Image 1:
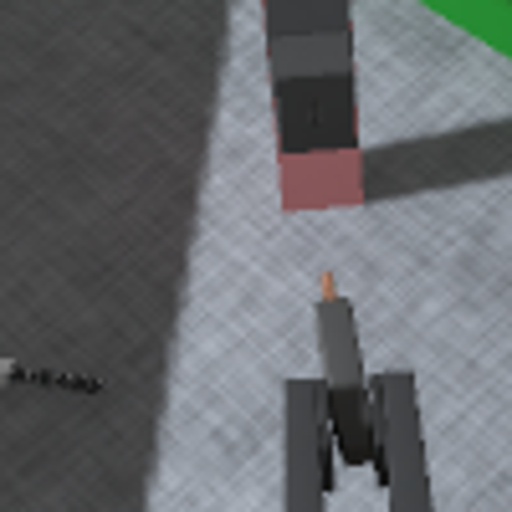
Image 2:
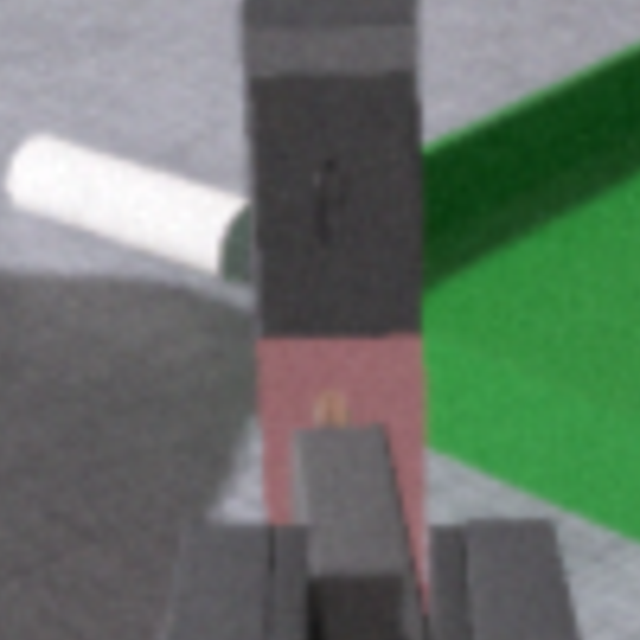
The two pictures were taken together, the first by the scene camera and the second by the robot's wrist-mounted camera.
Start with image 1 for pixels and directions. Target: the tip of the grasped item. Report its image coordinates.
(326, 282)
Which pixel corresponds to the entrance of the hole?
(315, 113)
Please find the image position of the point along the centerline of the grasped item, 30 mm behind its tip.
(350, 412)
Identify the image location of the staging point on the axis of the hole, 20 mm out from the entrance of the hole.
(321, 194)
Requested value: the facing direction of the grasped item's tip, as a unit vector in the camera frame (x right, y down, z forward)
[-0.21, -0.80, 0.57]
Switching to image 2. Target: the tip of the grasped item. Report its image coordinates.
(330, 435)
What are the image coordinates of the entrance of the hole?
(332, 203)
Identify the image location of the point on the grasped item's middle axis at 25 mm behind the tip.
(363, 619)
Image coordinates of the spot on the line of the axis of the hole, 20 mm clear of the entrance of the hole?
(334, 302)
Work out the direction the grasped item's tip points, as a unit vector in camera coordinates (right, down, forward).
[-0.08, -0.36, 0.93]
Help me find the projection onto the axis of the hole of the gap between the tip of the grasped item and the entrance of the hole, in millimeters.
40.1 mm
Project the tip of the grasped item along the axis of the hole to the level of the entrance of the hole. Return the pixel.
(328, 215)
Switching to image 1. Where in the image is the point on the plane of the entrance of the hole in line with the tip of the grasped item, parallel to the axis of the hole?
(313, 116)
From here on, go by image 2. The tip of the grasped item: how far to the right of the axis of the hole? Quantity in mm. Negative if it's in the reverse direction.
-0.4
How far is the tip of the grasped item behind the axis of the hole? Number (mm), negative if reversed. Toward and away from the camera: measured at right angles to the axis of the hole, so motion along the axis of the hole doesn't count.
1.2
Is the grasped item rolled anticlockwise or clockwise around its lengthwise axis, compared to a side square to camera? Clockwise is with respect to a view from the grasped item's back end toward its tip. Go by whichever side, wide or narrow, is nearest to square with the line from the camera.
Clockwise
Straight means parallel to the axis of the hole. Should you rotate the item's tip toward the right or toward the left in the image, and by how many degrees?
Toward the right, 5°
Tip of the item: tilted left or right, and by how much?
Left by 5°
